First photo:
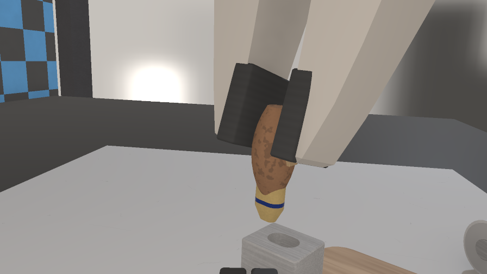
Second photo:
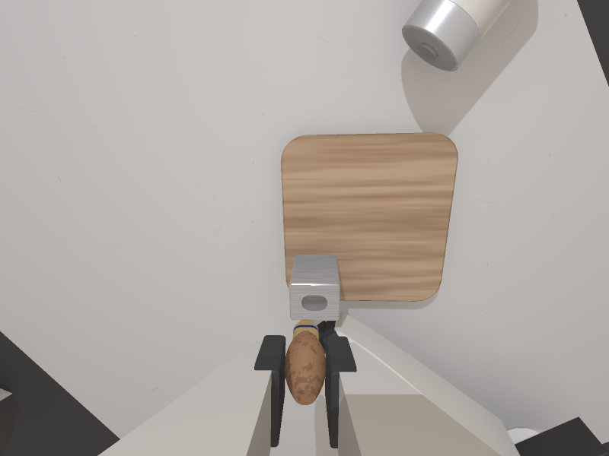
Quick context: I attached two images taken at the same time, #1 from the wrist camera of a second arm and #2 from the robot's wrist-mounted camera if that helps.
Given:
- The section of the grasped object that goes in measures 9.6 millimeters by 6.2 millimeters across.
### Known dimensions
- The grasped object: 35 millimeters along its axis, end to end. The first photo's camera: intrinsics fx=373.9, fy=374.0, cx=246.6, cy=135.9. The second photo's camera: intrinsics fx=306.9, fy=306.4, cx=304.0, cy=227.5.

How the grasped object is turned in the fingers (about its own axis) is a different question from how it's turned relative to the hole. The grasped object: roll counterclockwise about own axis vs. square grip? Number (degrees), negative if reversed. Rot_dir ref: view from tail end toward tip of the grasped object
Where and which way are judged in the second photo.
0
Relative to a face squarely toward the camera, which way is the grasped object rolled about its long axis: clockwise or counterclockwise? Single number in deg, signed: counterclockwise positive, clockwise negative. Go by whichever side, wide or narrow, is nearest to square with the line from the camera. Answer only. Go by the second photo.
0
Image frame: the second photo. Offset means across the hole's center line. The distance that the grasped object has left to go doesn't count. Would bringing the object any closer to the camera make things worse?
No
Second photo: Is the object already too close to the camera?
No
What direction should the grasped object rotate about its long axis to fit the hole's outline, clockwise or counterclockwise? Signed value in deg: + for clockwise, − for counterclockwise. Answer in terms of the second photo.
-2
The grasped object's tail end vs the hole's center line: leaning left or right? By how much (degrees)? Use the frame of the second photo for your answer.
3 deg right
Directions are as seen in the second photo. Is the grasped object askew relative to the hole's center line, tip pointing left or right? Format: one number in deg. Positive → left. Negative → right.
3
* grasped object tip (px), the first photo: (267, 219)
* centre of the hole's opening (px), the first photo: (283, 239)
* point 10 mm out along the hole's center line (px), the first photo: (285, 210)
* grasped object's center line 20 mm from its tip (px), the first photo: (273, 156)
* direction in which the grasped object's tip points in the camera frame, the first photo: [-0.07, 0.97, 0.23]
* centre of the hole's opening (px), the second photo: (314, 303)
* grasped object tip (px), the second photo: (306, 323)
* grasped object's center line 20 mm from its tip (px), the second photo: (305, 359)
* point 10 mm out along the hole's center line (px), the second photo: (313, 317)
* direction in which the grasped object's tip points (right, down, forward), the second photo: [0.01, -0.32, 0.95]
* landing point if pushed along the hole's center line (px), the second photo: (307, 312)
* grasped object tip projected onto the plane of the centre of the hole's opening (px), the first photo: (266, 241)
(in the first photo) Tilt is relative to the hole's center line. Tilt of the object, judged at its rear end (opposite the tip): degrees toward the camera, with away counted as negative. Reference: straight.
2°
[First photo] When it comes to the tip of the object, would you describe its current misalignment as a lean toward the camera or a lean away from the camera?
Away
